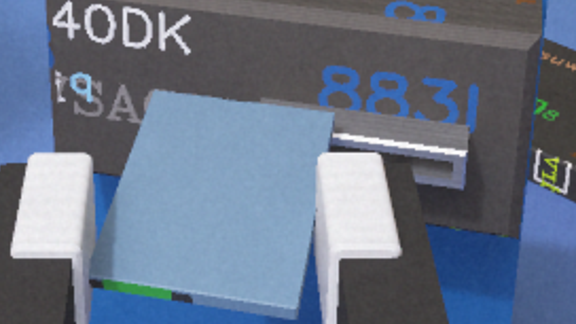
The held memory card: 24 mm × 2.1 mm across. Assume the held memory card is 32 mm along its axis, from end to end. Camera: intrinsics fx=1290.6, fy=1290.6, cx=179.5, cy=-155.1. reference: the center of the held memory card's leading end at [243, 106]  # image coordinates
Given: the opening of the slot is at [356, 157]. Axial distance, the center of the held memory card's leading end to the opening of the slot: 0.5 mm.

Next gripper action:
Tilt the held memory card's rear end 3° left and 7° towards the camera, pivoting on its leading end. Move the held memory card 15.9 mm right and 2.5 mm away from the camera. Then slide it straight in.

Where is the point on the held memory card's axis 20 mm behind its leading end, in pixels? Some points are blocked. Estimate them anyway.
[211, 218]

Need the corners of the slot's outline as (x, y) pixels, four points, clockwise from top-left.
[263, 135], [453, 162], [451, 179], [263, 152]

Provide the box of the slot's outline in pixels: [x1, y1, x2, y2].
[263, 135, 453, 179]

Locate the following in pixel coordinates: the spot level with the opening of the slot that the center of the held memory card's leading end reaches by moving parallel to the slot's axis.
[244, 104]
